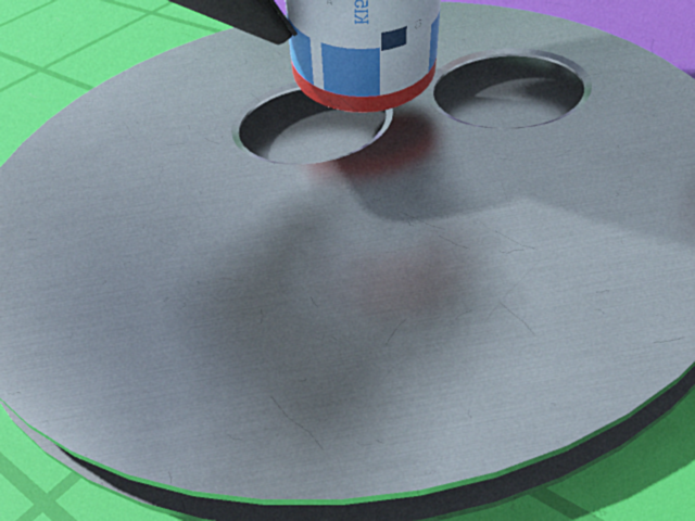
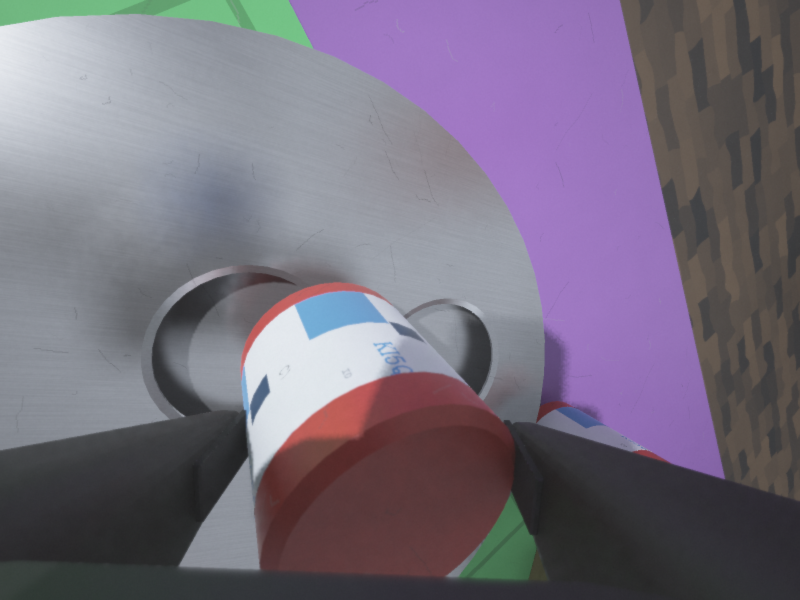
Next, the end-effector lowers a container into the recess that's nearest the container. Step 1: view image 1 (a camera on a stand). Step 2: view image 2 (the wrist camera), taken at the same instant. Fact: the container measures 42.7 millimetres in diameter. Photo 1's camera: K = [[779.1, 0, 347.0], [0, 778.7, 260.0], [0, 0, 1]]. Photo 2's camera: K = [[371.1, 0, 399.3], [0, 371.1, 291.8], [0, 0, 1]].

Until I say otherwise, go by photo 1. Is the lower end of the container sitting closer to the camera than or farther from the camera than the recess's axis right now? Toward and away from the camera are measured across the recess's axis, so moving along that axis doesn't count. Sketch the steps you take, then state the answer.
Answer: Photo 1: leading end at [364, 70], recess at [311, 118]
Photo 2: leading end at [328, 355], recess at [250, 356]
Let g be the gap along the axis, d the offset away from photo 1's camera, and s the offset to the right in photo 1
s ≈ 17.6 mm
In photo 1 it looks 11.5 mm out along the axis: 0.87 g + 0.5 d - 0.02 s = 11.5
In photo 2 it looks 3.3 mm out along the axis: 0.35 g - 0.89 d + 0.3 s = 3.3
Solving: g = 10.1 mm, d = 6.2 mm
Final answer: Farther
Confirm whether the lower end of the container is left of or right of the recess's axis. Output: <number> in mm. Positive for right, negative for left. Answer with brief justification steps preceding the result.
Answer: Leading end at [364, 70], recess at [311, 118]
Gap along the axis ≈ 10.1 mm
Pushed straight in, it lands at [367, 100]
Its miss has a component of 57.7 px right
Scale that way ≈ 3.28 px/mm
Offset = 57.7 / 3.28 = 17.6 mm
Final answer: 17.6
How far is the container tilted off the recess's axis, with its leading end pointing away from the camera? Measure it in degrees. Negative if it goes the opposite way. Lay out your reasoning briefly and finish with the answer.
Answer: If it were straight, the container would be seen about 63° from end-on
It's seen about 52° from end-on
Its back end leans 63 - 52 = 11° closer to the camera, so its leading end points farther from the camera
Final answer: 11
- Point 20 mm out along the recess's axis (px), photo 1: [301, 57]
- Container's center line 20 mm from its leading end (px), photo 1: [363, 11]
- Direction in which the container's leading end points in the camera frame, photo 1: [0.03, 0.62, 0.78]
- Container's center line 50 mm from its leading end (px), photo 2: [410, 528]
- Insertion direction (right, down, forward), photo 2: [-0.40, -0.20, 0.89]
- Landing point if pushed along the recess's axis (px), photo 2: [319, 342]
